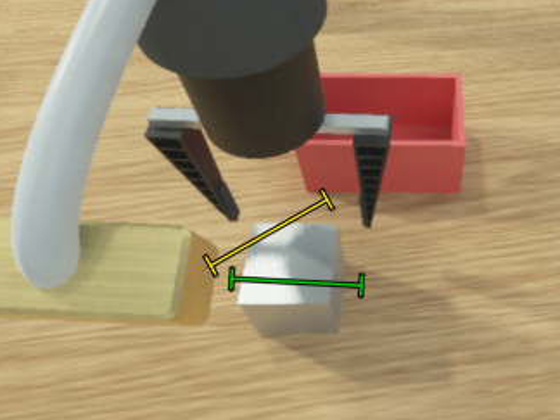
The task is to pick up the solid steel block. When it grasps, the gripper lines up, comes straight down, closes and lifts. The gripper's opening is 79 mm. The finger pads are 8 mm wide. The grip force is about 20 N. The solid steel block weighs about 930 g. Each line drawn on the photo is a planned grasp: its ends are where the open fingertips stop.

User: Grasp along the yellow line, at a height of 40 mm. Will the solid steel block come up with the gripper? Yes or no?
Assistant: No
